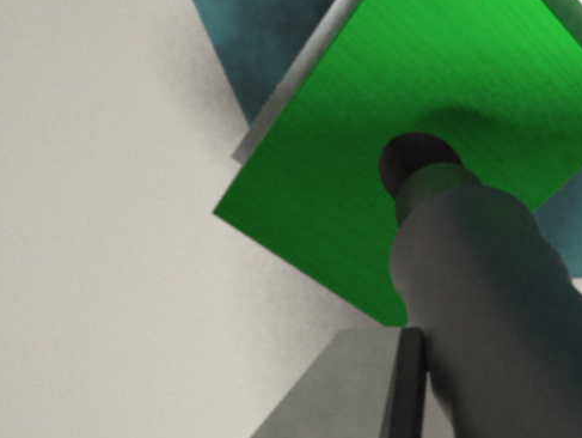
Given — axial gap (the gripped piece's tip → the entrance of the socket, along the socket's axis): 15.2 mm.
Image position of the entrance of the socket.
(422, 174)
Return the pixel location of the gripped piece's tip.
(441, 207)
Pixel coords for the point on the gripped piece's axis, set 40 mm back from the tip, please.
(550, 420)
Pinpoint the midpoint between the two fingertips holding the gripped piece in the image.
(548, 337)
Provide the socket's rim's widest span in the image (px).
91 px
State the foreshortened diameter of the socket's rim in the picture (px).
77 px
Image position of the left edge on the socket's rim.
(378, 160)
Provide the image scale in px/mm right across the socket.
6.9
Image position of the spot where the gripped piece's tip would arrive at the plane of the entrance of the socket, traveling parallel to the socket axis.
(452, 151)
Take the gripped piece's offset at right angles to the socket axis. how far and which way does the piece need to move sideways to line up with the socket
3.5 mm left
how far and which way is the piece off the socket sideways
3.5 mm right
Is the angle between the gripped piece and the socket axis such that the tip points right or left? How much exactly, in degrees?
Left, 19°
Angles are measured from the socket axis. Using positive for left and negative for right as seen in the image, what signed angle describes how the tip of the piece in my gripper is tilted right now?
19°
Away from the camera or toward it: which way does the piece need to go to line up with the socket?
away
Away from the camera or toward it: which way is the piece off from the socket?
toward
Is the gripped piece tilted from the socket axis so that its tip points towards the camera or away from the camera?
Away
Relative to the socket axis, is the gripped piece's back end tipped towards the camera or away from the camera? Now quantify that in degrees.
Towards, 8°
